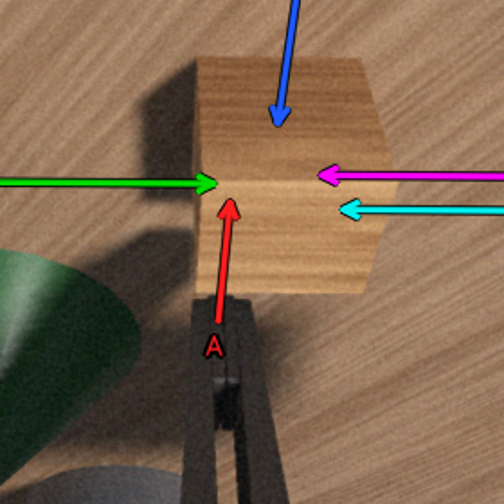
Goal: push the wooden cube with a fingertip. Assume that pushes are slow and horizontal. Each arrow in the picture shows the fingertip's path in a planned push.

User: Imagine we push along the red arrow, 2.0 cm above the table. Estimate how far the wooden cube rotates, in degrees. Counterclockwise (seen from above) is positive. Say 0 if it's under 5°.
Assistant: -34
